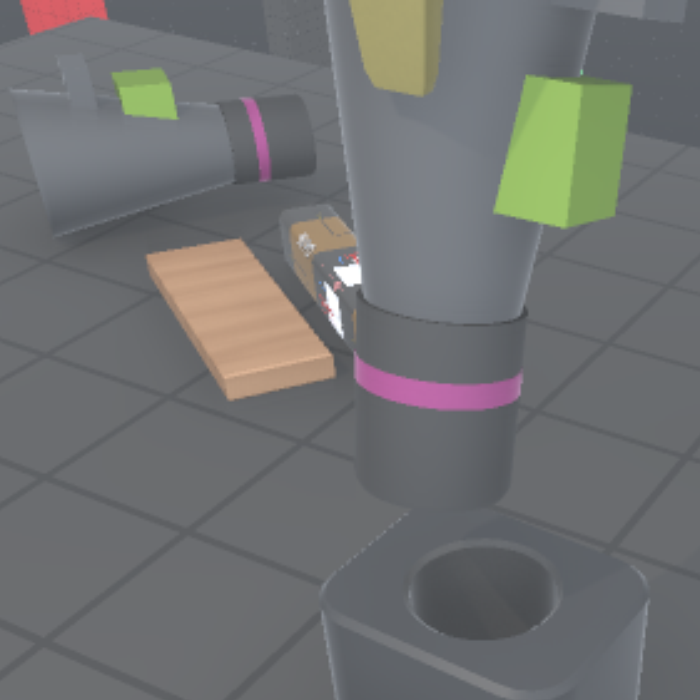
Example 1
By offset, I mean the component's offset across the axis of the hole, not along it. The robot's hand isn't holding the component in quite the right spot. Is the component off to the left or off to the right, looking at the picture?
It's off to the left.
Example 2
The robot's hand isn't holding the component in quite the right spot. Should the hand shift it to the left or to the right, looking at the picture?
It should shift it to the right.
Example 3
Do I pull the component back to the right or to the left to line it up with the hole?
right
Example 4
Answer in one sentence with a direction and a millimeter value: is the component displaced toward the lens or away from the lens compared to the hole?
It is displaced 1 mm toward the lens.
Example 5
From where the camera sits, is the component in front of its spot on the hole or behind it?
in front
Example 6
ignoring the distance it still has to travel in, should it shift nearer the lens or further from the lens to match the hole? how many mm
further from the lens, 1 mm
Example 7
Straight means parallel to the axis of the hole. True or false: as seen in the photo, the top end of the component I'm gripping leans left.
False
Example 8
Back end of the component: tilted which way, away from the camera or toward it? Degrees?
Away from the camera, 11.9°
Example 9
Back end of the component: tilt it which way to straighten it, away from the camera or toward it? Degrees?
Toward the camera, 11.9°
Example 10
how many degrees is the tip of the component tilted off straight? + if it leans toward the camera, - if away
+11.9°
